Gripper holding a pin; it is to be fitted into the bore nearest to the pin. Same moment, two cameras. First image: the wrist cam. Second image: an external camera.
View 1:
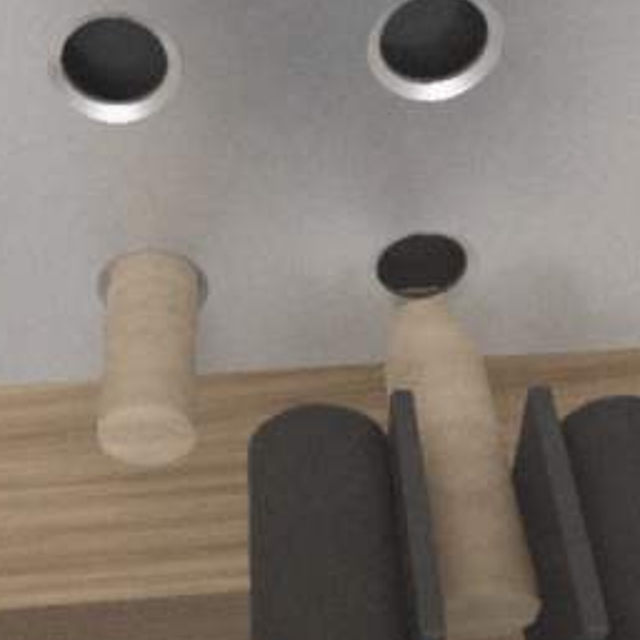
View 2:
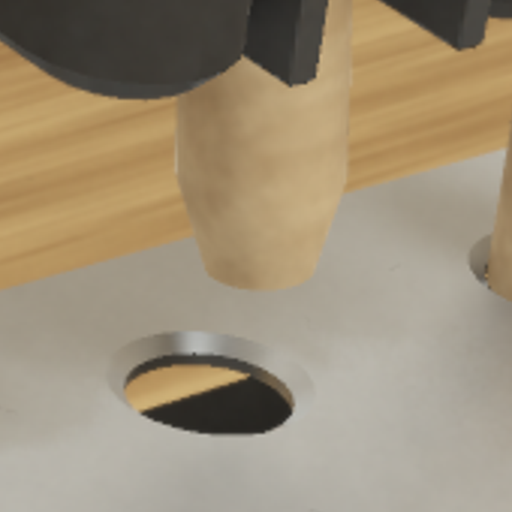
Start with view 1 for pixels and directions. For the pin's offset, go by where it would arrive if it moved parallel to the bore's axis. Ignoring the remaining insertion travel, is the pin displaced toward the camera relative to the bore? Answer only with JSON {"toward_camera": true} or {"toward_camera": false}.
{"toward_camera": true}
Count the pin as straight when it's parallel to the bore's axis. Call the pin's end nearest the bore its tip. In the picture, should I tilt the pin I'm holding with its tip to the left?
No
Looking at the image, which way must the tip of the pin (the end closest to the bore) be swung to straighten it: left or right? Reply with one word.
right
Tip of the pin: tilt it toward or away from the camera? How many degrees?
Away, 6°
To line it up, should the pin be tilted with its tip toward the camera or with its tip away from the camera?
Tilt it 6° with its tip away from the camera.
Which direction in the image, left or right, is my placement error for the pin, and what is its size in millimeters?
Left, 0.8 mm
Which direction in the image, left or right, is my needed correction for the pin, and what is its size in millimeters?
Right, 0.8 mm
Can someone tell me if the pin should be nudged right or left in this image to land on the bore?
It should be nudged right.
